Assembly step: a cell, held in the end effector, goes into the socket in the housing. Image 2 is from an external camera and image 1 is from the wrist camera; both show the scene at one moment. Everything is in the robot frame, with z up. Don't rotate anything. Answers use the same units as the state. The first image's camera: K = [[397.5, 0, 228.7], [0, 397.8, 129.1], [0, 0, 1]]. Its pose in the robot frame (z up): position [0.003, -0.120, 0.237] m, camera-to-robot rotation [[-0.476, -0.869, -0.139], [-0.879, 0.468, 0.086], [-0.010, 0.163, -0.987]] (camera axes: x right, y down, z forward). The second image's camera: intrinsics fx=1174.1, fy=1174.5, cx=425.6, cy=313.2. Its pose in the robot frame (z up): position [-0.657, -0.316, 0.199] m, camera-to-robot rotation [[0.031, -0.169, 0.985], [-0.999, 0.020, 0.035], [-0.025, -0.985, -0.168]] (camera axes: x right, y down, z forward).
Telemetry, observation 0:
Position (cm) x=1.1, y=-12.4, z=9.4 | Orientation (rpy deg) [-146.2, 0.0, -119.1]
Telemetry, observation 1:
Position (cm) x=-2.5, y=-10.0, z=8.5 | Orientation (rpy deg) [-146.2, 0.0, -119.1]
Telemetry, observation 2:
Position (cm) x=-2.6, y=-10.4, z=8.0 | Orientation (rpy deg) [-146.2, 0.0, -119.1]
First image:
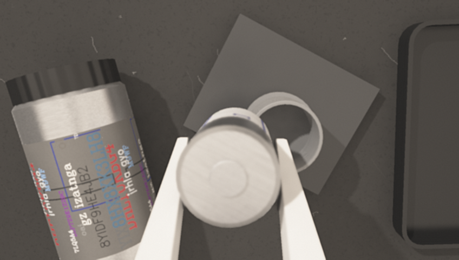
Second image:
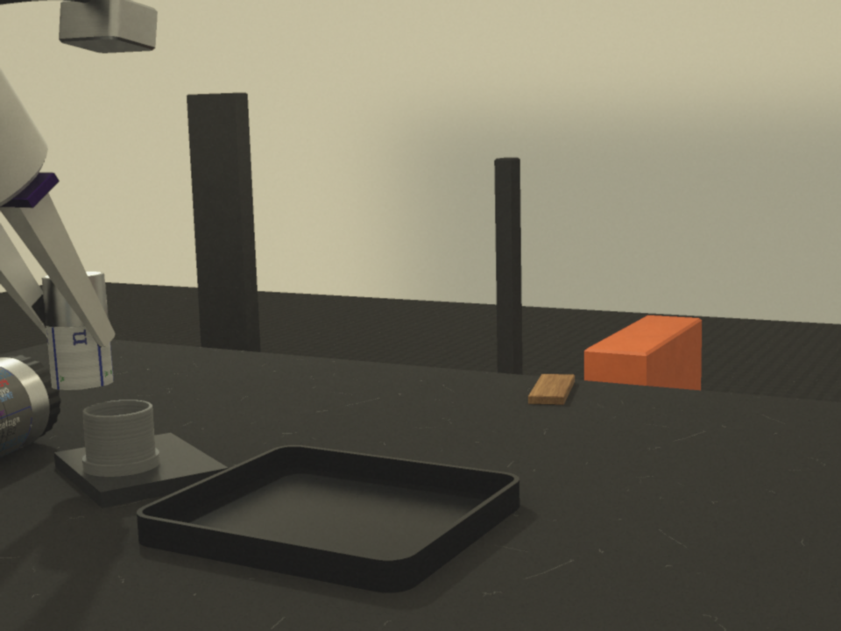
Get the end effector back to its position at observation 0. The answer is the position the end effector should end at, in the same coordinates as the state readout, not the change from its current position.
x=1.1, y=-12.4, z=9.4

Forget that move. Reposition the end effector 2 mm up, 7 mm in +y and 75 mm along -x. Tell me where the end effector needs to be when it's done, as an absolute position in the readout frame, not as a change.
x=-10.1, y=-9.7, z=8.2
